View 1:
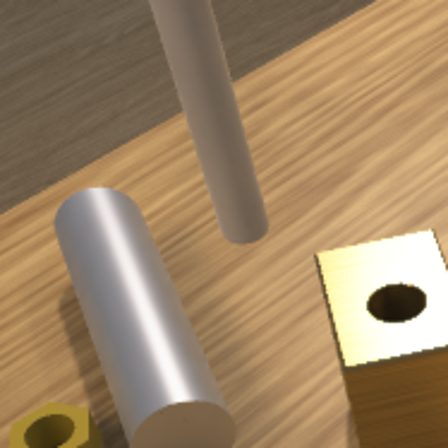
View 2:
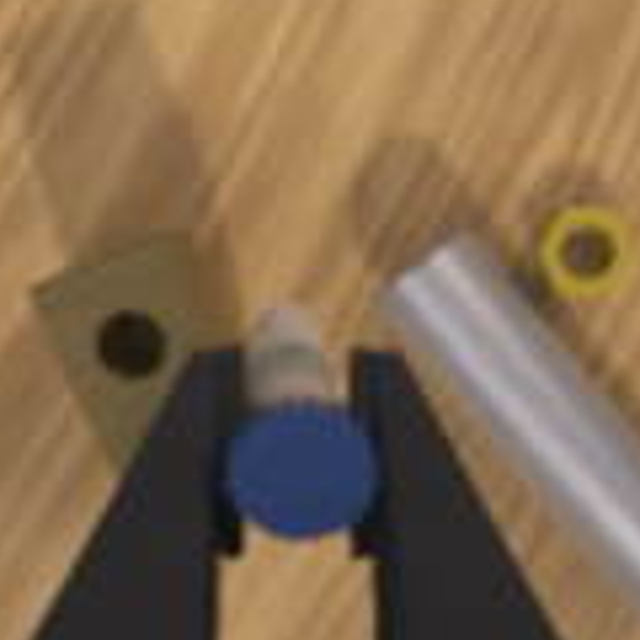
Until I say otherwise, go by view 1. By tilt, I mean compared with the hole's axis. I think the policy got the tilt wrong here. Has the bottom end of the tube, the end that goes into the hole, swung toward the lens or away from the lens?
toward

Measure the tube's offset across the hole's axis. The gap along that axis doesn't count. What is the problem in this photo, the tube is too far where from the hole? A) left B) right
A

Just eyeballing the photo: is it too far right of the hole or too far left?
It's too far left.
